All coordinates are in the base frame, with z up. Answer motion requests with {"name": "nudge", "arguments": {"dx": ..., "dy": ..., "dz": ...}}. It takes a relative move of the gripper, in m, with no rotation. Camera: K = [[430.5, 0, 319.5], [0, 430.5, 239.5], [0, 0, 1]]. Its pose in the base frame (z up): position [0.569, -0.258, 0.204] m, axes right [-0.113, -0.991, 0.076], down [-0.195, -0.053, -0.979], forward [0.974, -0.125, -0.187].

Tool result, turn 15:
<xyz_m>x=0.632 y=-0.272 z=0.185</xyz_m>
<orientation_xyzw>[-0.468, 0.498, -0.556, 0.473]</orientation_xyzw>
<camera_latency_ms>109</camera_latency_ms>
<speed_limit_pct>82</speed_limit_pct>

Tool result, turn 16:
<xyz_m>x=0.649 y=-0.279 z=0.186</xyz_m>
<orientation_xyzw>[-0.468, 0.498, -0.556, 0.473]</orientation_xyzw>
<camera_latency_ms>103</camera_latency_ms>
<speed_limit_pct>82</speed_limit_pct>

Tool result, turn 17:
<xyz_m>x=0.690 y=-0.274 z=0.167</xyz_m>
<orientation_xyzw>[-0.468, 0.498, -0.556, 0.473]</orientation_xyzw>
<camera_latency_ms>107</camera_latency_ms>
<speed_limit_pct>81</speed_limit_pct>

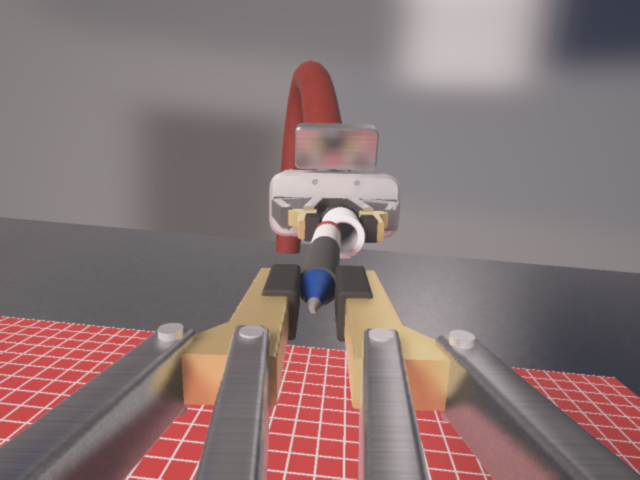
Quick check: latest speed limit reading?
81%
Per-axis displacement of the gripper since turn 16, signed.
x=0.041 y=0.005 z=-0.019
